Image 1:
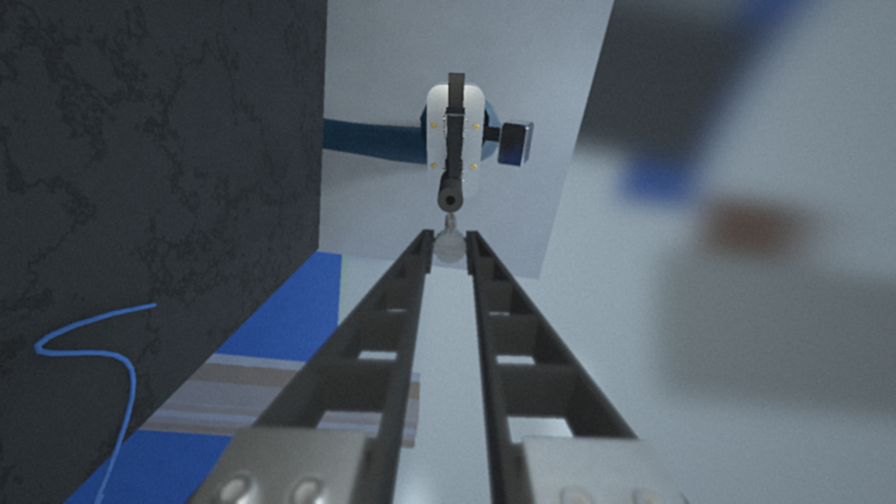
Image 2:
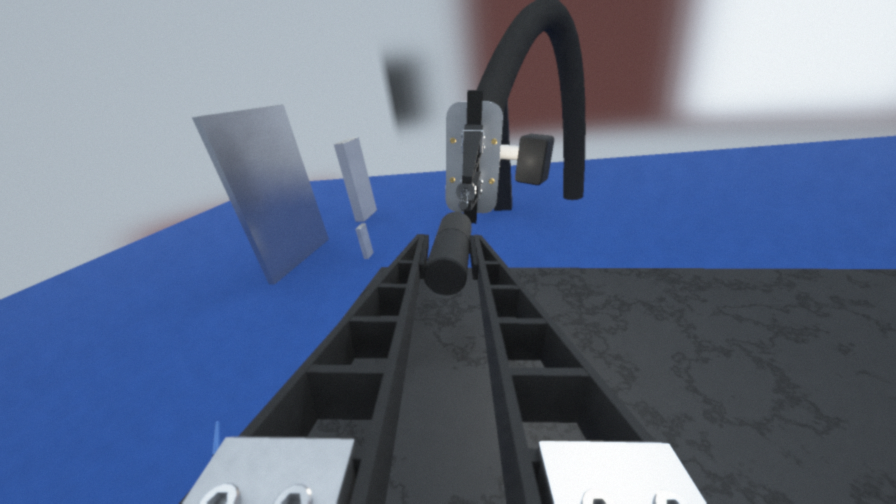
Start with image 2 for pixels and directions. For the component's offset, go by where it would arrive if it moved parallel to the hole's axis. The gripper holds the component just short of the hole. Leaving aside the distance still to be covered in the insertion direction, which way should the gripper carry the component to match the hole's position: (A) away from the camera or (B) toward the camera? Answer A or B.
A
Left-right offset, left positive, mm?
-1 mm
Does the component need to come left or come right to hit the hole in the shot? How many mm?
Left, 1 mm
